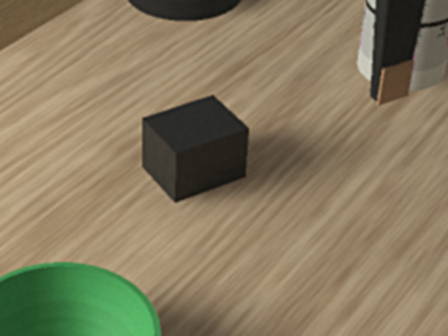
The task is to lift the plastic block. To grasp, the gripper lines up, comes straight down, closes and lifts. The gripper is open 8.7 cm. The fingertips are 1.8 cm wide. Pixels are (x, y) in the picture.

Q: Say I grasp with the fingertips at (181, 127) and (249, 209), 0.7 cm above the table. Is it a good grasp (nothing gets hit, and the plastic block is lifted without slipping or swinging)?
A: Yes.
